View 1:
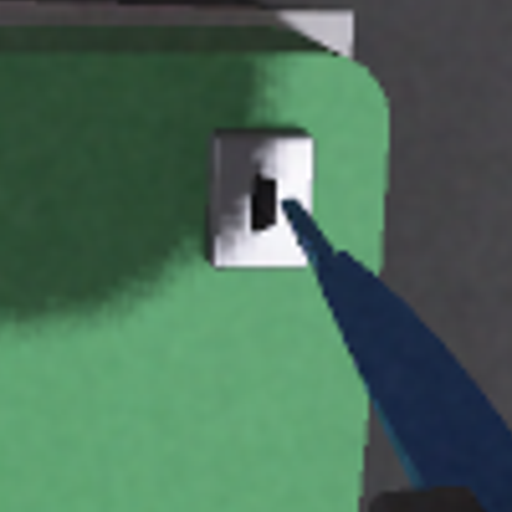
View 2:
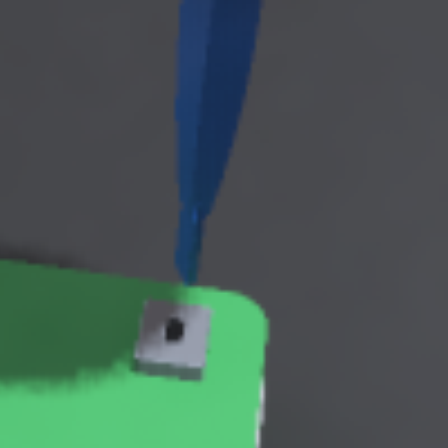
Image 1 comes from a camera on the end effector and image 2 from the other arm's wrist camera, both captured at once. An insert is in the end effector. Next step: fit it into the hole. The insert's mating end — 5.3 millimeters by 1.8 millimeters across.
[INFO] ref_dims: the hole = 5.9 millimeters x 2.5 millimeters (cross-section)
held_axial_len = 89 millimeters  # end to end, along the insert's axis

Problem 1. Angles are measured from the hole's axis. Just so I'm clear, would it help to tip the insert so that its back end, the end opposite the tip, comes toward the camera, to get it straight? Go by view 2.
No

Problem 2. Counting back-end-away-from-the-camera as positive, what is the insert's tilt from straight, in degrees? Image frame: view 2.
-7 degrees

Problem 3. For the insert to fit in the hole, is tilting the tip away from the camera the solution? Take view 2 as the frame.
No

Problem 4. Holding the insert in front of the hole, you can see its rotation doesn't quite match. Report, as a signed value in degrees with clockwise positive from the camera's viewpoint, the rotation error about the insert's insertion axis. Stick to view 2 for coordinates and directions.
-28 degrees

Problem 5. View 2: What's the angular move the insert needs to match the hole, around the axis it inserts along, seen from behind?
28 degrees clockwise

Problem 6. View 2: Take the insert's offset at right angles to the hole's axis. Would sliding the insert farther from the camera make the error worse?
Yes

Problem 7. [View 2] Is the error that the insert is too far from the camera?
Yes
